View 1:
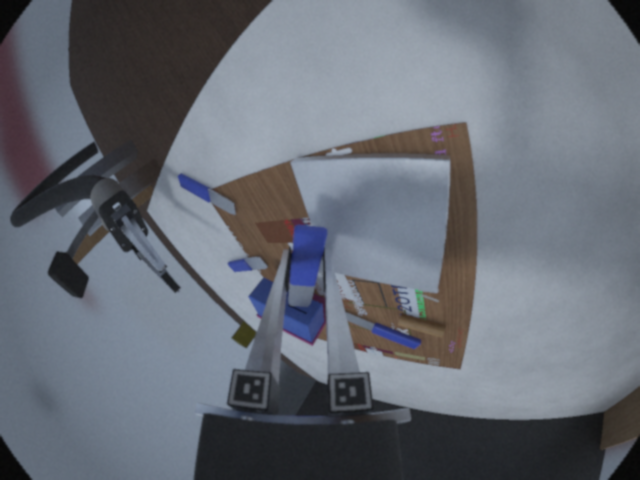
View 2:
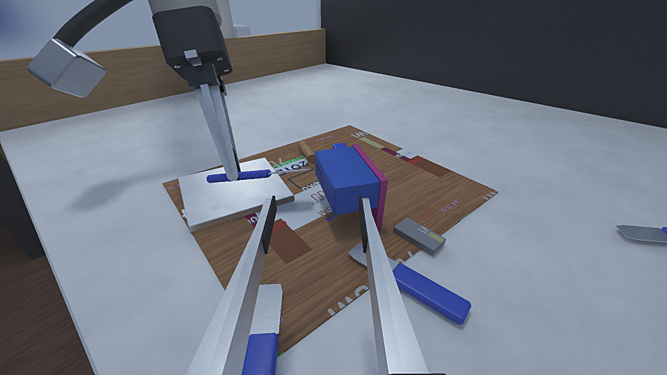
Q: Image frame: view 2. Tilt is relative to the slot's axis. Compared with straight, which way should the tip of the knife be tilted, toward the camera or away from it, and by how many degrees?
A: Away from the camera, 11°

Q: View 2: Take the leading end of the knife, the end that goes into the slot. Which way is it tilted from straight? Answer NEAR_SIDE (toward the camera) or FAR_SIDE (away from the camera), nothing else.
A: NEAR_SIDE

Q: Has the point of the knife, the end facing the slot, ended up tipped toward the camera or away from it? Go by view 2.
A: Toward the camera

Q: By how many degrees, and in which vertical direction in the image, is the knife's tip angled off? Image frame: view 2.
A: 2° down

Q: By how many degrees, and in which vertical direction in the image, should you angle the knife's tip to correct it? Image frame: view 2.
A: 2° up

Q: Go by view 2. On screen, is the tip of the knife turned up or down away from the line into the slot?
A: down

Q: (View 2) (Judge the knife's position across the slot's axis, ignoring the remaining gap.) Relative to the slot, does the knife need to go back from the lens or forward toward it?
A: Forward toward the lens, 2.7 mm.

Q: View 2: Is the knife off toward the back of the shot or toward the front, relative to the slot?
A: Toward the back

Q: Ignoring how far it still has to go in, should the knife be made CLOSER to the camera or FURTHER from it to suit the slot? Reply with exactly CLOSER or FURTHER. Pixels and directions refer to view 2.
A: CLOSER
